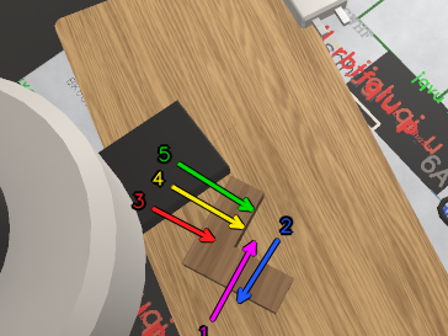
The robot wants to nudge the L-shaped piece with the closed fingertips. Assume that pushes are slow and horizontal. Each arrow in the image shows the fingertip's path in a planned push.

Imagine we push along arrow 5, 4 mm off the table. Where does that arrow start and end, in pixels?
From [179, 163] to [251, 209]

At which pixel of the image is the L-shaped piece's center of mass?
[236, 249]

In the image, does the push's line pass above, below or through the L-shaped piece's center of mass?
Above it

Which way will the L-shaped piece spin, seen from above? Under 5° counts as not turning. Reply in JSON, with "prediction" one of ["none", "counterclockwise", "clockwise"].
{"prediction": "clockwise"}
